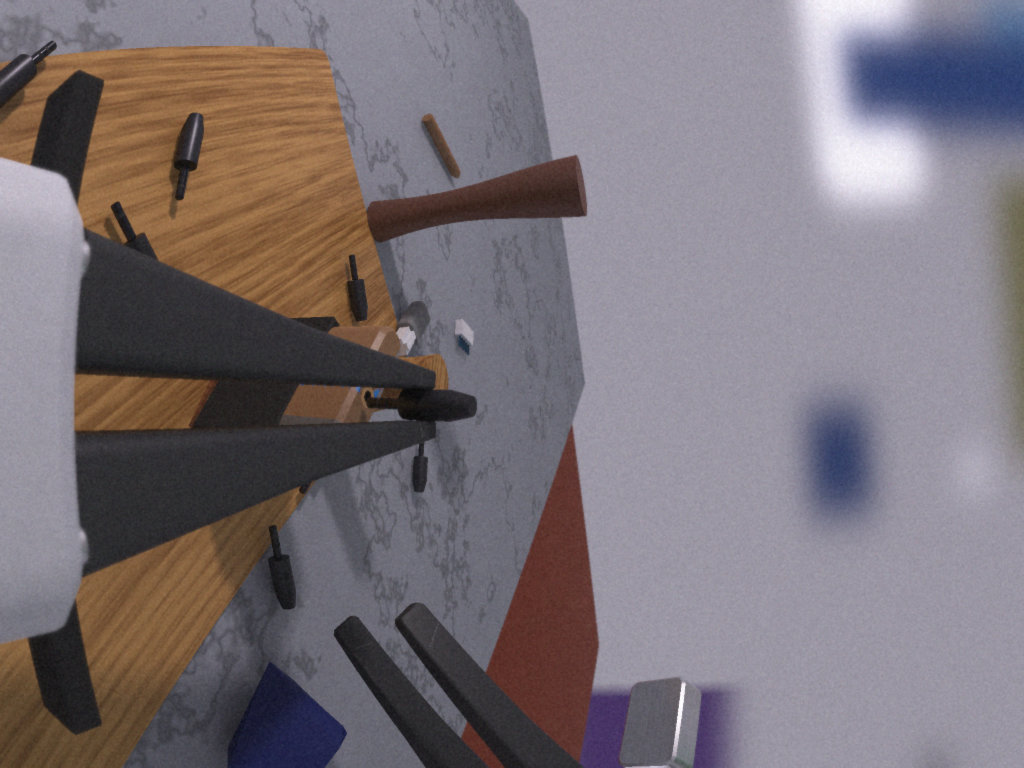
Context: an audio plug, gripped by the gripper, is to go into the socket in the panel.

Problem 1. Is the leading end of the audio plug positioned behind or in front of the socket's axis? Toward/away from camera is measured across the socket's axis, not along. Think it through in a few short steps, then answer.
Leading end at (368, 402), socket at (367, 396)
Gap along the axis ≈ 2.3 mm
Pushed straight in, it lands at (362, 402)
Its miss has a component of 4.9 px toward the viewer
Scale that way ≈ 1.8 px/mm
Offset = 4.9 / 1.8 = 2.7 mm
So: In front

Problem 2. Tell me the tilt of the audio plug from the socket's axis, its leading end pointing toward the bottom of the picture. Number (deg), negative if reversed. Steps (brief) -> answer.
Leading end at (368, 402)
30 mm back along its center line: (452, 405)
If it were straight, that would be at (453, 407)
The difference has a component of 2.0 px toward the top of the picture
At about 3.48 px/mm, that's 2.0 / 3.48 = 0.6 mm
Its back end leans asin(0.6 / 30) = 1° that way, so its leading end points toward the bottom of the picture
So: +1

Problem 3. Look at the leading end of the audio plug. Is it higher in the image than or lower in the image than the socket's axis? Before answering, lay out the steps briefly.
Leading end at (368, 402), socket at (367, 396)
Gap along the axis ≈ 2.3 mm
Pushed straight in, it lands at (362, 402)
Its miss has a component of 5.8 px toward the bottom of the picture
Scale that way ≈ 3.17 px/mm
Offset = 5.8 / 3.17 = 1.8 mm
So: Lower

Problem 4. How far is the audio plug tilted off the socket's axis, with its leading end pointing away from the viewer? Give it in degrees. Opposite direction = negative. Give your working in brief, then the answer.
If it were straight, the audio plug would be seen about 55° from end-on
It's seen about 53° from end-on
Its back end leans 55 - 53 = 2° toward the viewer, so its leading end points away from the viewer
So: +2

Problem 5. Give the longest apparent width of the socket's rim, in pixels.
13 px

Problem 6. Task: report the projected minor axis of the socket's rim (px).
7 px

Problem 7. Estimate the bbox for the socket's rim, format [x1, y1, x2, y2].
[364, 390, 371, 403]

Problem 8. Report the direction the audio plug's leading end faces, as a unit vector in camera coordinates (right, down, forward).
[-0.93, -0.01, 0.38]

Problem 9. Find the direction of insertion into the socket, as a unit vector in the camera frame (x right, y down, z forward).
[-0.94, -0.04, 0.35]

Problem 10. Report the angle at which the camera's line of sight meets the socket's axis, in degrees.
55 degrees

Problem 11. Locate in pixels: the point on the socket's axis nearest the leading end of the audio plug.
(373, 397)

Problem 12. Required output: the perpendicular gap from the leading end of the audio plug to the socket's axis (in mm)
3.3 mm
